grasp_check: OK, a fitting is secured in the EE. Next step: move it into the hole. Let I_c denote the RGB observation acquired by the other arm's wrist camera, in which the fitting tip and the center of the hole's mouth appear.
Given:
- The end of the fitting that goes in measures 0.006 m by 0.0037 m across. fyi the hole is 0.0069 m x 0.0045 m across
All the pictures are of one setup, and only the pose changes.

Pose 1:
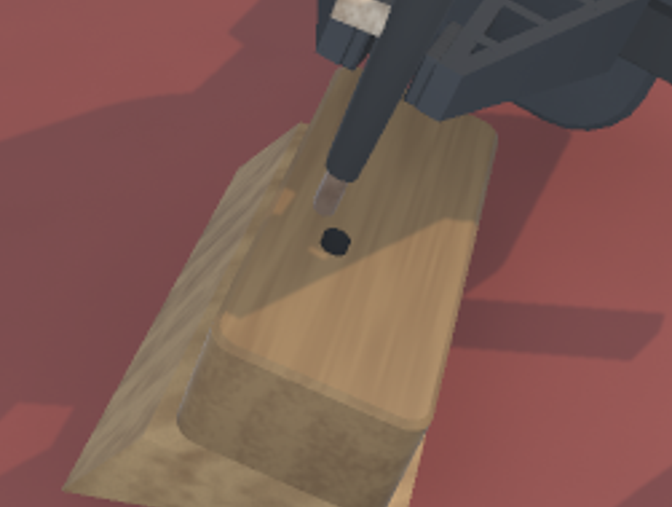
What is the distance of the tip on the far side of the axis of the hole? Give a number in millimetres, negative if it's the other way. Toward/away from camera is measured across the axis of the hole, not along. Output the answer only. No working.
4.4
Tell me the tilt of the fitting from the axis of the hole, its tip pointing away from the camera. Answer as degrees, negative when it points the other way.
0.7
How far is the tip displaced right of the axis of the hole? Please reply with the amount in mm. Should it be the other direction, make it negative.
-4.0
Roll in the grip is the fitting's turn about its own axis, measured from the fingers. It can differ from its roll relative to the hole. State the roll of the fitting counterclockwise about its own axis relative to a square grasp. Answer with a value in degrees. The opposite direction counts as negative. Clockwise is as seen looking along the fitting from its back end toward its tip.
14.2
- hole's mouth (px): [335, 241]
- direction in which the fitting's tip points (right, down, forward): [-0.36, 0.80, 0.48]

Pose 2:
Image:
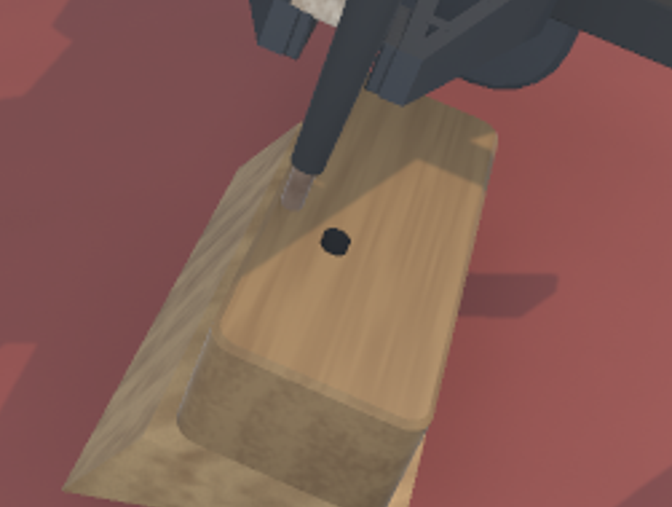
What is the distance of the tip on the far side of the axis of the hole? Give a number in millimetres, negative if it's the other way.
4.7
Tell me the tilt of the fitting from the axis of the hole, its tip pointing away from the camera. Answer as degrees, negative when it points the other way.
0.0
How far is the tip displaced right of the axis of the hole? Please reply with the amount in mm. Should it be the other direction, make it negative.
-8.9
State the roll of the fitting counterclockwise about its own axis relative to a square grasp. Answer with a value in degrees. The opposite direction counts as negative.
0.0
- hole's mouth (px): [335, 241]
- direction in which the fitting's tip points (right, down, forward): [-0.33, 0.82, 0.46]

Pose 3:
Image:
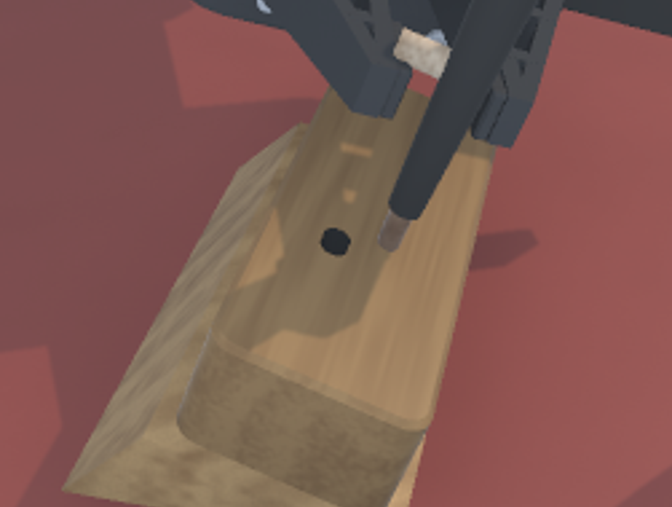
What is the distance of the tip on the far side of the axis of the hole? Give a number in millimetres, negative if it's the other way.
4.6
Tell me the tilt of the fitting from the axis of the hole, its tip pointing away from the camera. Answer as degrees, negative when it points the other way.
5.1
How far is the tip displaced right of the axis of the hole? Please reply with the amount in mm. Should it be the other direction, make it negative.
7.6
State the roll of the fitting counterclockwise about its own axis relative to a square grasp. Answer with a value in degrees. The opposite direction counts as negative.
-19.1
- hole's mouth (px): [335, 241]
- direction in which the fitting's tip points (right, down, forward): [-0.31, 0.78, 0.54]

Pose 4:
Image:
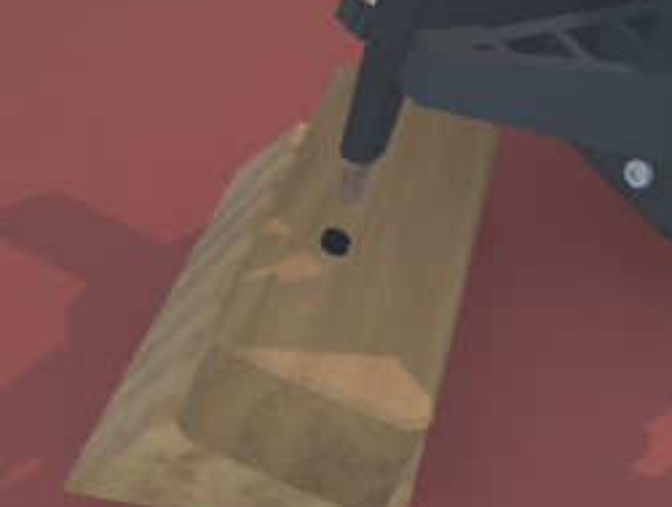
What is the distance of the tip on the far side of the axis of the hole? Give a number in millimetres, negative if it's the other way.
2.9
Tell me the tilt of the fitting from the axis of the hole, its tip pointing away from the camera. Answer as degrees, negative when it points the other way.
-0.3
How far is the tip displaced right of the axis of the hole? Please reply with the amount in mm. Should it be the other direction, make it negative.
-0.9
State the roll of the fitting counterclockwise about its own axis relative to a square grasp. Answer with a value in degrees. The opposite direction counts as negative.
19.9
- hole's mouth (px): [335, 241]
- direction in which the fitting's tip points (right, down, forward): [-0.24, 0.86, 0.45]

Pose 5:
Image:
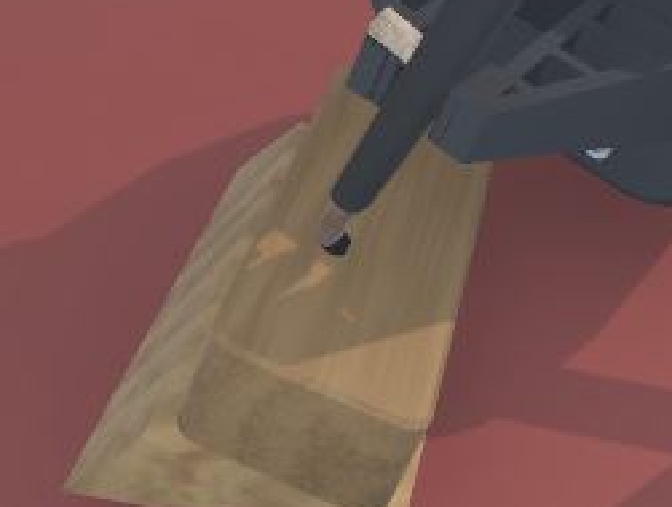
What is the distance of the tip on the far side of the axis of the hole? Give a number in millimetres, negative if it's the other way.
-3.3
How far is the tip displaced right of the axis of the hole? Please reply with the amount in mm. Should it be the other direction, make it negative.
-1.8
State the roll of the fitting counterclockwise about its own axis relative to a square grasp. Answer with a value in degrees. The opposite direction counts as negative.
0.7
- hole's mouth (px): [335, 241]
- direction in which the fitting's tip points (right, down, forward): [-0.46, 0.76, 0.46]
